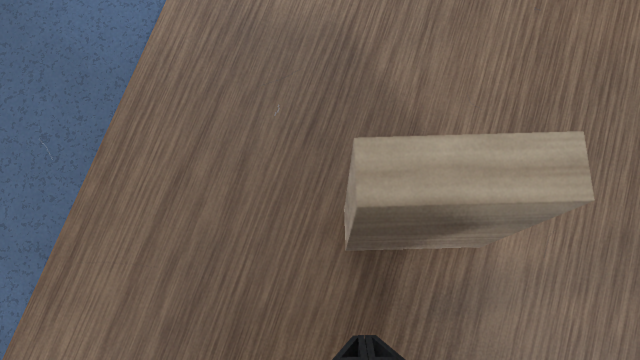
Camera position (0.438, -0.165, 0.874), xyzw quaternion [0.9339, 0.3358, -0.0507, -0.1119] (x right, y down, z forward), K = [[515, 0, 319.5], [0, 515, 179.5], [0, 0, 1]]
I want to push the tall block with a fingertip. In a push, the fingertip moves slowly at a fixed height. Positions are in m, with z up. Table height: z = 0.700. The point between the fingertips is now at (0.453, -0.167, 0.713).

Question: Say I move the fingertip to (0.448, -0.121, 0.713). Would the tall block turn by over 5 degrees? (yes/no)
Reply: yes
